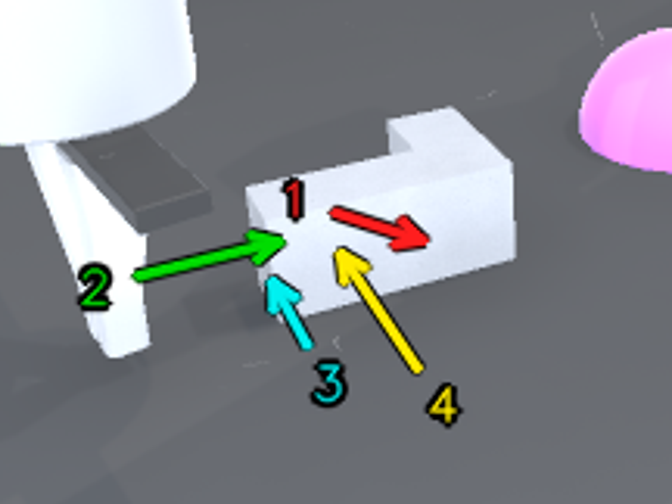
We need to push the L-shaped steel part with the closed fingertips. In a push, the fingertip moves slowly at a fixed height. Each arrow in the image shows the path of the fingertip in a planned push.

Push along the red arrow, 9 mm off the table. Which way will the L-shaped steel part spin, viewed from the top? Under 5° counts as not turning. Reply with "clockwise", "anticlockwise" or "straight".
anticlockwise
